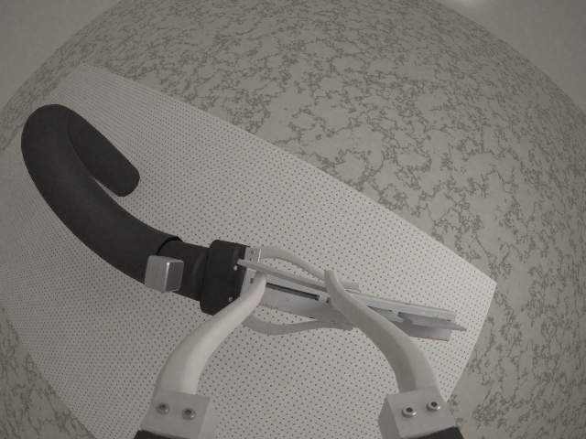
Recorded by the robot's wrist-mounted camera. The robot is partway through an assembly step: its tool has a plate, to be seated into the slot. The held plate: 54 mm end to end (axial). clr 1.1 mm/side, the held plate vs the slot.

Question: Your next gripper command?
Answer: Swing the plate's tail end 3° down in the image, pivoting on its leading end. Roll it 3° counterclockwise, as seen from its tail end. Move the plate 4 mm left and 17 mm down in the image. Then guide it straight in.
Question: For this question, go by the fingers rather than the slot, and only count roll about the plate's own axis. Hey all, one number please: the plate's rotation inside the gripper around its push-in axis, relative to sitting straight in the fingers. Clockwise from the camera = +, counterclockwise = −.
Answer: 18°
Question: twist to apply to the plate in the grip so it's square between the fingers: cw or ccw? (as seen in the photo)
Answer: ccw
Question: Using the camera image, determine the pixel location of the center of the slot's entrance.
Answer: (284, 289)
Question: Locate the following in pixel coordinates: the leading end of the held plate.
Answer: (288, 274)
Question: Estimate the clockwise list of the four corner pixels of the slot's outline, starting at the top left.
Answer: (250, 277), (319, 295), (318, 300), (249, 283)
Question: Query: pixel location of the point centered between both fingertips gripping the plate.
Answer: (295, 275)
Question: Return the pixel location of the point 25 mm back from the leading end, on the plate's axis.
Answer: (287, 275)
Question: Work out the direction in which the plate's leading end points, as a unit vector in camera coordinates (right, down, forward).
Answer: [0.03, 0.16, 0.99]
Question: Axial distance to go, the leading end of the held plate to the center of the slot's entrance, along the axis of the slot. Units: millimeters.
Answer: Unclear from nearly end-on: about 19 to 44 mm. A look from the side would settle it.
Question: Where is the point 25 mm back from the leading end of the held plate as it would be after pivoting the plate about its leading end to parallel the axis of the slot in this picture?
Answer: (287, 277)
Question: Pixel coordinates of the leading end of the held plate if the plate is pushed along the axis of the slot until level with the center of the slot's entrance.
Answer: (288, 271)
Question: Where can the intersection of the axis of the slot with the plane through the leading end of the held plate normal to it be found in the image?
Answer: (283, 294)
